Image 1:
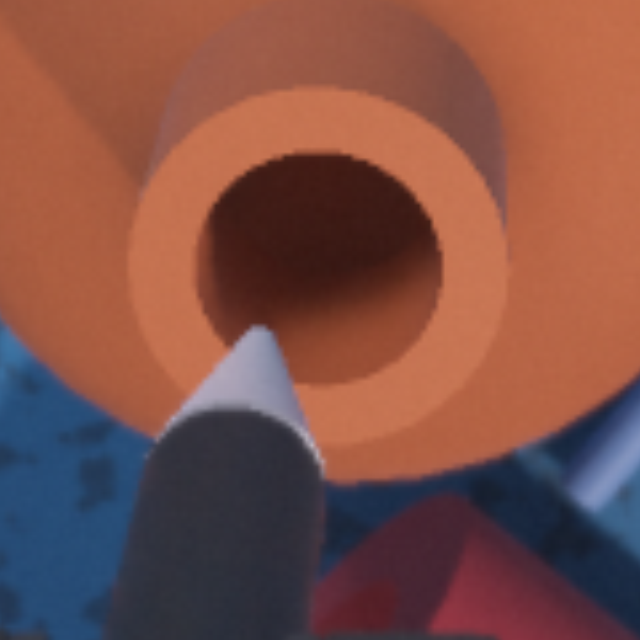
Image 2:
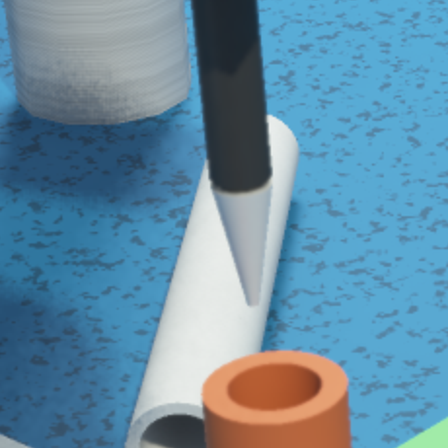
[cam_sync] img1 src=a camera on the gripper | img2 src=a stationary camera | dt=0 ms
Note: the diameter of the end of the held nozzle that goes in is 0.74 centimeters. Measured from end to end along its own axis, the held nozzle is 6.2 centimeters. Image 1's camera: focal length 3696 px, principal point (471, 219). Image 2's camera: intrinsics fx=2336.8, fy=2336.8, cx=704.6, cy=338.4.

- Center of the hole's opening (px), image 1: (318, 269)
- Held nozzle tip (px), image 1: (259, 342)
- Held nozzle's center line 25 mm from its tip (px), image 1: (218, 573)
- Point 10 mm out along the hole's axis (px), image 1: (309, 344)
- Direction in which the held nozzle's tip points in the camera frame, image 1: [0.01, -0.32, 0.95]
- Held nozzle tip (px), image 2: (253, 303)
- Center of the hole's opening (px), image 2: (274, 386)
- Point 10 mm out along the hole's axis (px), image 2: (268, 315)
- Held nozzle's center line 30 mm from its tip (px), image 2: (231, 75)
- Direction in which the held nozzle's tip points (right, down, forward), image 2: [-0.01, 0.87, 0.49]
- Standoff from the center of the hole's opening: 11.1 mm
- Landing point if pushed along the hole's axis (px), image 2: (260, 382)
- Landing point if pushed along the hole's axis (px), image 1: (272, 260)
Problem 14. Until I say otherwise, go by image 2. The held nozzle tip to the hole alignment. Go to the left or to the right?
Right
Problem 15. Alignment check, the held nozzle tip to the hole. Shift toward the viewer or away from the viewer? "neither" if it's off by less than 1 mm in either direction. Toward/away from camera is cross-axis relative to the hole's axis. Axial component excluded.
Toward
